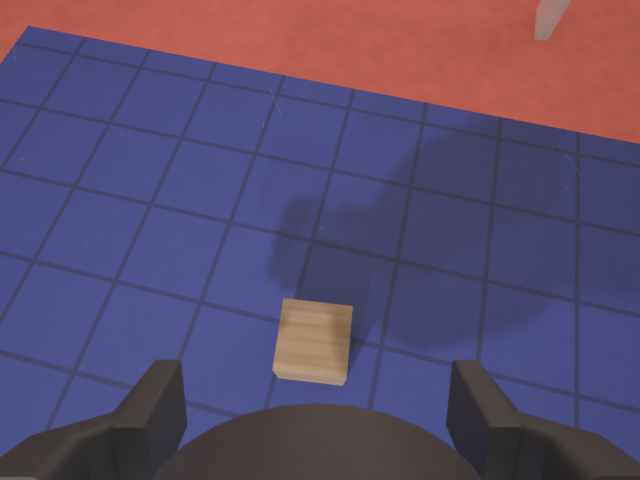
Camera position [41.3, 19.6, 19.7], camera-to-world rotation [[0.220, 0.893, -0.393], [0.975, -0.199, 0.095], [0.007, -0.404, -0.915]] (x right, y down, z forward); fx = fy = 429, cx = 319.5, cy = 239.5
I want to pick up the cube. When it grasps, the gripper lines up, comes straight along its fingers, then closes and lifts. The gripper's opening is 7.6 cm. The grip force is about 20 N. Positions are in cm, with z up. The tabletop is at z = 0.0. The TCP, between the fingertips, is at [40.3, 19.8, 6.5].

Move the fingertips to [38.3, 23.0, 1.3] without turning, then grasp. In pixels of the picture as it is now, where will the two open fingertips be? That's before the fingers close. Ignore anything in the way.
[290, 334] and [469, 334]

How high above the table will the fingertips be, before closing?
1.3 cm

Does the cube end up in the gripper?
No.

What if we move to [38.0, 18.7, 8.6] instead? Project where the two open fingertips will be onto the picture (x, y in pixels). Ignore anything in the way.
[112, 306] and [401, 307]

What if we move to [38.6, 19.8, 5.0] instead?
[192, 343] and [418, 343]

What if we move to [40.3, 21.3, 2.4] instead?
[254, 393] and [454, 393]

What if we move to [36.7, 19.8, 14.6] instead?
[10, 99] and [515, 101]
